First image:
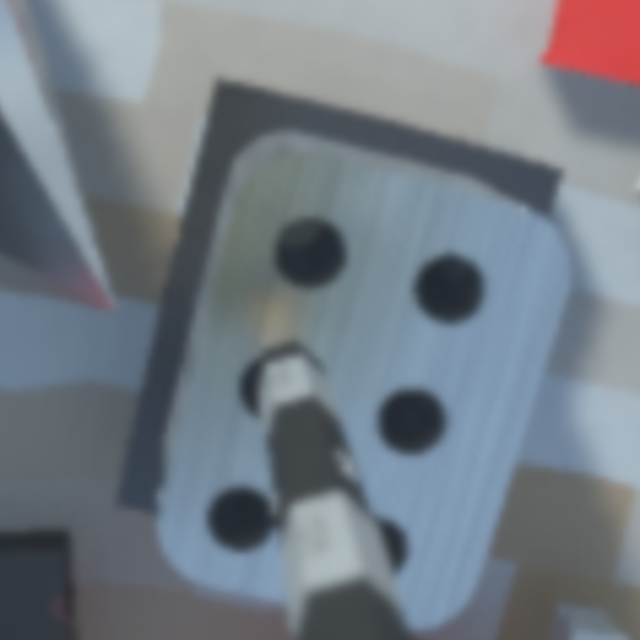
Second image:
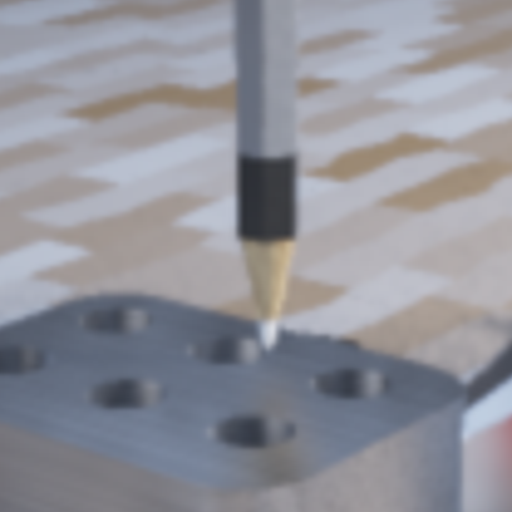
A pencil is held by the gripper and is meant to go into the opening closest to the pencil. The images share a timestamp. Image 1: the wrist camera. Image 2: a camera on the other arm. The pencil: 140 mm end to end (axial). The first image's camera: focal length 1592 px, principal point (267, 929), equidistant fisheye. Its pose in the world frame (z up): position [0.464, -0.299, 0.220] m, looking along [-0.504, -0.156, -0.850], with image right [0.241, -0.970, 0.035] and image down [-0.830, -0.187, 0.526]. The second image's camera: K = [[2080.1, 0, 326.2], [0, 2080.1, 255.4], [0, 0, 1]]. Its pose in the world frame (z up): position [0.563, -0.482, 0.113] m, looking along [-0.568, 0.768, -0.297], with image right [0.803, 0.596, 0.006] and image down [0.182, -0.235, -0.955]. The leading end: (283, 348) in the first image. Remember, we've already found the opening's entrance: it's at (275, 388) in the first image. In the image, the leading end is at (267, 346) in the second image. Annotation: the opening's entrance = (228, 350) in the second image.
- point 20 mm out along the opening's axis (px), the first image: (282, 428)
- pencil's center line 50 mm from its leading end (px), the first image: (309, 457)
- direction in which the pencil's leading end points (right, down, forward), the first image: [-0.04, -0.53, 0.85]
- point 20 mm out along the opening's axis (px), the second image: (226, 174)
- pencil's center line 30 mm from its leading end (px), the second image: (266, 75)
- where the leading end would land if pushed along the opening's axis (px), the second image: (267, 359)
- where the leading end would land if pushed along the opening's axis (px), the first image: (282, 345)

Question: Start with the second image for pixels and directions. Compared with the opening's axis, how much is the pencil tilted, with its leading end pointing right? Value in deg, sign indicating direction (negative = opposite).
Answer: 0.0

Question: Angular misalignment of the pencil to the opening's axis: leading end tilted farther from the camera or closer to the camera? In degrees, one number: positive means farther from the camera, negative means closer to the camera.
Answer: 0.0

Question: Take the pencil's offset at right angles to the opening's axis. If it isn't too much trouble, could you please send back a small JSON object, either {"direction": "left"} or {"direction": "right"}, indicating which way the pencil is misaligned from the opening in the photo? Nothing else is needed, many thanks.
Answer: {"direction": "right"}

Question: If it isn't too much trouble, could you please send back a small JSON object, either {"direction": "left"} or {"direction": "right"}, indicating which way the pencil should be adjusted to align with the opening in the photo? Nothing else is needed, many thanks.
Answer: {"direction": "left"}

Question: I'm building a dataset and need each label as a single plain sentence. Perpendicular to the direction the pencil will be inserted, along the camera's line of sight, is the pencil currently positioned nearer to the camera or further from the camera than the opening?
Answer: It is positioned nearer to the camera.

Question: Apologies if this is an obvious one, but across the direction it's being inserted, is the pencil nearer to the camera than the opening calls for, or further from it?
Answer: nearer
